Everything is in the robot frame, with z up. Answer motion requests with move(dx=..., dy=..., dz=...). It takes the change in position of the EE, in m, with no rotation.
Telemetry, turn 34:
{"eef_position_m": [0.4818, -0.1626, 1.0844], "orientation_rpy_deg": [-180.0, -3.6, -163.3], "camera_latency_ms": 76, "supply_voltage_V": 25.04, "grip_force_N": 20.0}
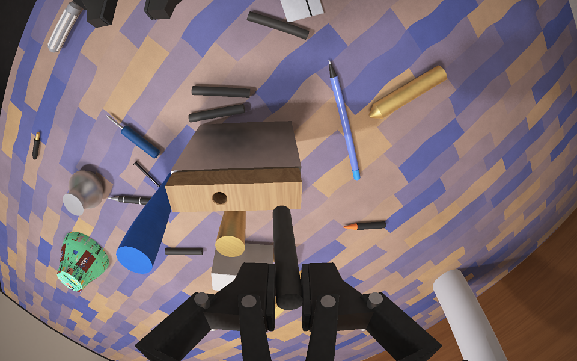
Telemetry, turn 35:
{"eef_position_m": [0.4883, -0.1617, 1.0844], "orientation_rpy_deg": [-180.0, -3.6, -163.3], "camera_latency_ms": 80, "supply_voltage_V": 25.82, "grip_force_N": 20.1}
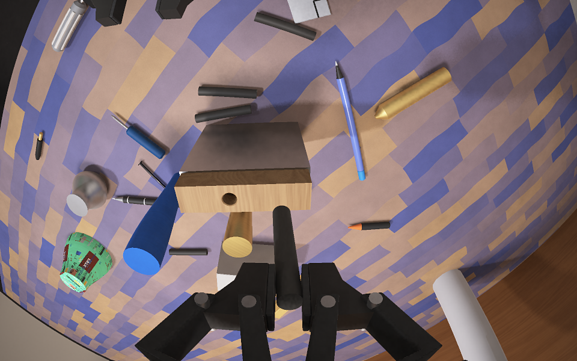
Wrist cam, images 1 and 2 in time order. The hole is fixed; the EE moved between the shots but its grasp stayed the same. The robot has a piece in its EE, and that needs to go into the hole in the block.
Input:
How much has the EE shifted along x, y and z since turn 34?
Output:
[0.0065, 0.0009, 0.0000]
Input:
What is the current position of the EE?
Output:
[0.4883, -0.1617, 1.0844]
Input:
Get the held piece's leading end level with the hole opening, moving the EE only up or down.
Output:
move(dx=0.0000, dy=0.0000, dz=-0.0397)
